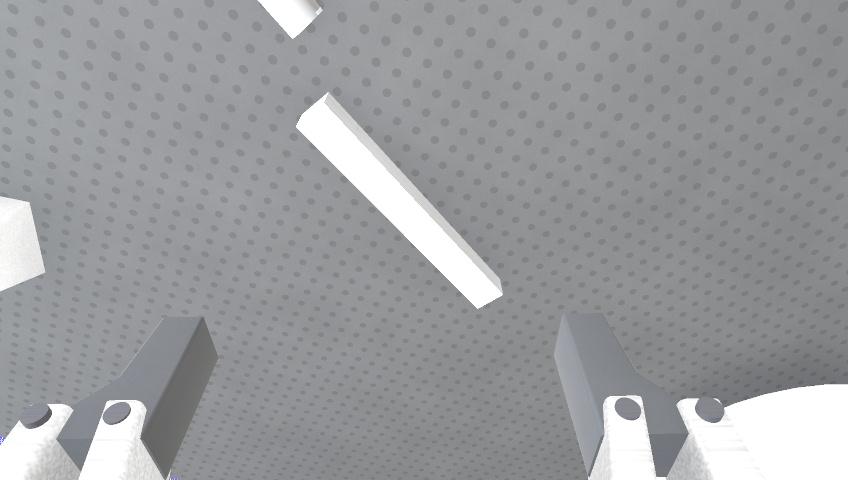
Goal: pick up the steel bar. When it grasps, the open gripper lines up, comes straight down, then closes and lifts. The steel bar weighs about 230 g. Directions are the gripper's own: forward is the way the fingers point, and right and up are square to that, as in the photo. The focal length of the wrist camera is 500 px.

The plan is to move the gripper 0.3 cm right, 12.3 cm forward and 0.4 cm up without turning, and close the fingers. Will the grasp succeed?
No

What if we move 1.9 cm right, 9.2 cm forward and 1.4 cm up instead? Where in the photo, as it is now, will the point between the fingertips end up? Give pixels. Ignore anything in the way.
(448, 126)

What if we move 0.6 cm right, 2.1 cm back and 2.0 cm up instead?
(402, 347)

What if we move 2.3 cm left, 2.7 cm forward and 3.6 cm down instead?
(325, 353)

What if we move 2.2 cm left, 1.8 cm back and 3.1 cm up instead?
(240, 289)
